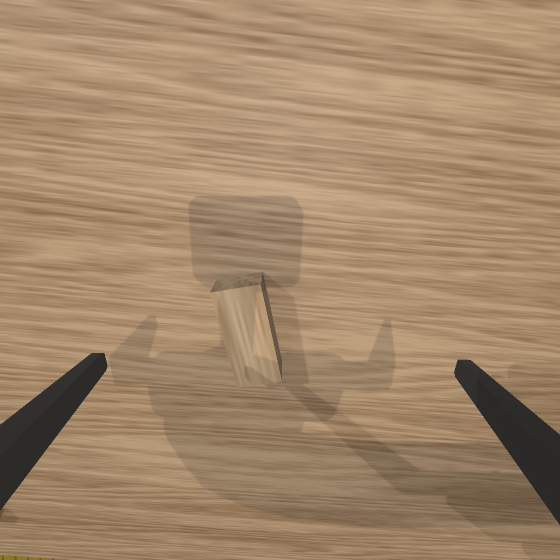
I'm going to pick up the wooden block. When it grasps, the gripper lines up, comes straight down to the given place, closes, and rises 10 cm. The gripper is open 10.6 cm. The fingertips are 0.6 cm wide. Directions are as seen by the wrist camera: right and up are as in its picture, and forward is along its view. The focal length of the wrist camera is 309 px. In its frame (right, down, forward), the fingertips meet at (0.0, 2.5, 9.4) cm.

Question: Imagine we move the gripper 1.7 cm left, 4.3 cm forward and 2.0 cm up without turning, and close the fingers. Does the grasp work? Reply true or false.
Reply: true

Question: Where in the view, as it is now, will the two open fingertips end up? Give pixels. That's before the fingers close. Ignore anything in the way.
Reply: (122, 290) and (362, 294)

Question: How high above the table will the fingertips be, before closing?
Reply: 0.8 cm

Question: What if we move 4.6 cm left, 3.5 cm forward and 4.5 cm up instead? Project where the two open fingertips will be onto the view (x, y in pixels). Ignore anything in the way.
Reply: (43, 230) and (297, 234)

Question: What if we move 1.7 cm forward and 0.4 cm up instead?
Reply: (132, 337) and (428, 342)

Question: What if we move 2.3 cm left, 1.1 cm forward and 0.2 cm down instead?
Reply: (57, 357) and (370, 363)

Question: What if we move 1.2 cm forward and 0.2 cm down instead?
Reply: (126, 356) and (435, 362)

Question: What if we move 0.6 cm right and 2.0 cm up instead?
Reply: (125, 293) and (475, 299)

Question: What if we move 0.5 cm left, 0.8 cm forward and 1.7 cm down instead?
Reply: (105, 405) and (426, 411)
